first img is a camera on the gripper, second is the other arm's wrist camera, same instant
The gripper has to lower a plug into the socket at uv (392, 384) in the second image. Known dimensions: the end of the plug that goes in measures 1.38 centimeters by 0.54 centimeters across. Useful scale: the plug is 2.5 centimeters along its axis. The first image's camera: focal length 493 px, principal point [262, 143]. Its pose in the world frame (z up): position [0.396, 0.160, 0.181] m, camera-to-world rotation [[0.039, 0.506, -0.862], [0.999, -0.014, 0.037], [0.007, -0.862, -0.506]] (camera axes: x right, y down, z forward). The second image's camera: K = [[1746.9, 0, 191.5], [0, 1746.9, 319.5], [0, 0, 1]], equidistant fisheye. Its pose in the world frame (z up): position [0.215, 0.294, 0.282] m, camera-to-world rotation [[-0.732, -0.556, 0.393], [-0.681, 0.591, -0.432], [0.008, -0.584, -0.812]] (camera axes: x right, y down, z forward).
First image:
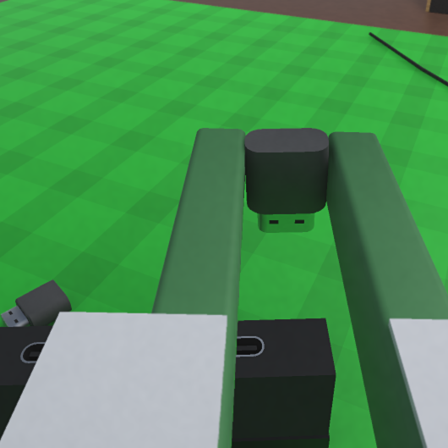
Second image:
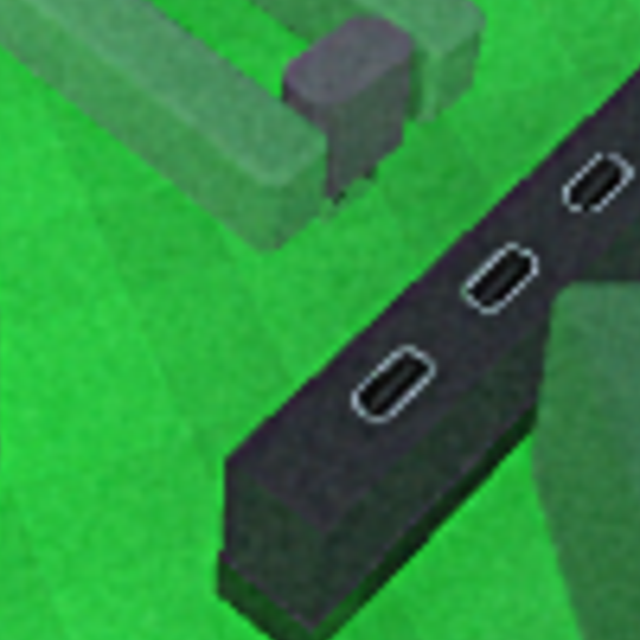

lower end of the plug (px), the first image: [286, 225]
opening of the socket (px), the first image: [238, 346]
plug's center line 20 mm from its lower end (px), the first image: [286, 158]
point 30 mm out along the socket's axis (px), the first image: [237, 276]
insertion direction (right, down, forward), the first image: [-0.01, 0.86, 0.51]
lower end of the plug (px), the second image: [337, 193]
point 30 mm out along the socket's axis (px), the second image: [413, 271]
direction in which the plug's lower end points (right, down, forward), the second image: [0.00, 0.62, 0.78]
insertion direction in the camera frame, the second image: [-0.01, 0.58, 0.81]
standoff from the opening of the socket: 53.3 mm
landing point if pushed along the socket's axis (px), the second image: [312, 408]
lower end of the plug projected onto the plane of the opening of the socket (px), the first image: [280, 363]
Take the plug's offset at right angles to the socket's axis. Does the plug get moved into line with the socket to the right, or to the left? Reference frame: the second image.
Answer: right
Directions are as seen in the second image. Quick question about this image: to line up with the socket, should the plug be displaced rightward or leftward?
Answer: It should be displaced rightward.
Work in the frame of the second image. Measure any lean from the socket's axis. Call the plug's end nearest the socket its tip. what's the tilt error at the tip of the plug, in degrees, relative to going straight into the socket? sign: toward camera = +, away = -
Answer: +3°
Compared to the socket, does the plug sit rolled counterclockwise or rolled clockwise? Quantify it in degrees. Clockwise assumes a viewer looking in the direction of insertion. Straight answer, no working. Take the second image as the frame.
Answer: clockwise, 2°
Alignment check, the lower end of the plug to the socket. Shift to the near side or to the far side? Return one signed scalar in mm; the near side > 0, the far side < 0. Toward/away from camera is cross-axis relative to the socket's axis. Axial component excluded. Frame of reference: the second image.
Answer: -7.0
